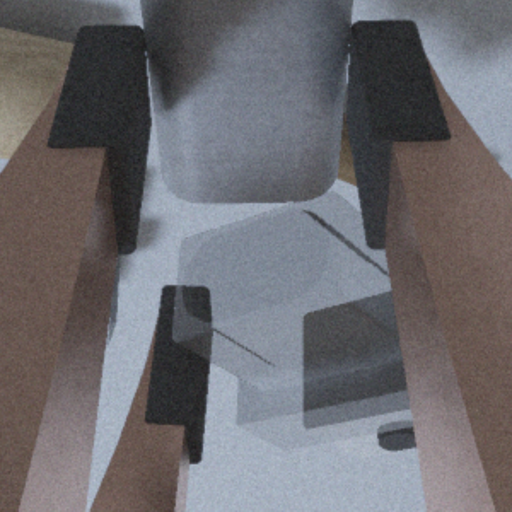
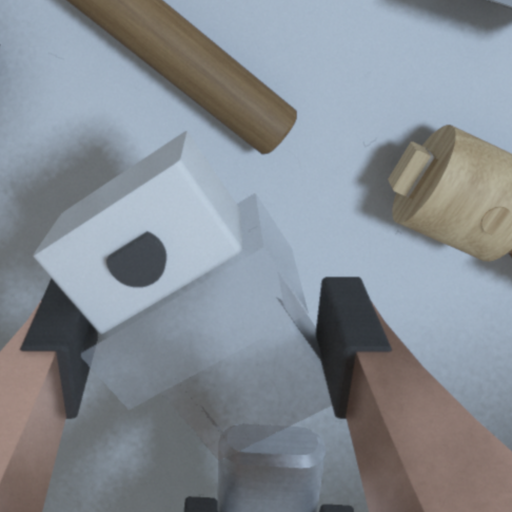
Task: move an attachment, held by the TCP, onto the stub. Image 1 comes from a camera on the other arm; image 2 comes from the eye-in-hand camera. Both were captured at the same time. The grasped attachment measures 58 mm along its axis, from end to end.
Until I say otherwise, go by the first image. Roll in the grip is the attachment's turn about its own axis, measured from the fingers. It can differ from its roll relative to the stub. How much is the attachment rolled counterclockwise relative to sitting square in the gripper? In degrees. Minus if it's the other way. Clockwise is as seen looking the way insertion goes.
-2
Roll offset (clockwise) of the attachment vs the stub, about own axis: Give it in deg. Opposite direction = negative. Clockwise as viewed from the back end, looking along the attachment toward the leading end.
-4
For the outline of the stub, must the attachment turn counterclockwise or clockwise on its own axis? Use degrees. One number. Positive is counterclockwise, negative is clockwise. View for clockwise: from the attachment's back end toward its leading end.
-4
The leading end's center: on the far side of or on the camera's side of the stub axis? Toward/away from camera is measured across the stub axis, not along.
camera's side
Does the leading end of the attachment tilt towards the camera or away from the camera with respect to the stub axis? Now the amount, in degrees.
towards, 3 degrees
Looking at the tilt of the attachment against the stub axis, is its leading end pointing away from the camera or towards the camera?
towards
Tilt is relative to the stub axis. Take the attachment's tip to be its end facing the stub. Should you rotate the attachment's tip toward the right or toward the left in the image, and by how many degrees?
Toward the right, 34°
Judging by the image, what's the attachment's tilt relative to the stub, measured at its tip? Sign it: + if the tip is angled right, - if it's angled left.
-34°
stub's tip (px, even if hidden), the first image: (250, 174)
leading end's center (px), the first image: (253, 265)
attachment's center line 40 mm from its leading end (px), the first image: (378, 353)
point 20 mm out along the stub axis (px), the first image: (251, 248)
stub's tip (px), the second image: (272, 439)
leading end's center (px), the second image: (276, 403)
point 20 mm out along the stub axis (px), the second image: (277, 374)
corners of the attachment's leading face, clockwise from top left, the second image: (217, 407), (331, 348), (346, 399), (217, 462)
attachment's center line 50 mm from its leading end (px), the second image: (140, 226)
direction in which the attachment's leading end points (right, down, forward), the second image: [0.55, 0.76, 0.35]
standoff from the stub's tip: 16.5 mm
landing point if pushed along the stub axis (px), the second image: (271, 456)
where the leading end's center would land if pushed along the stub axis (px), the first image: (252, 204)
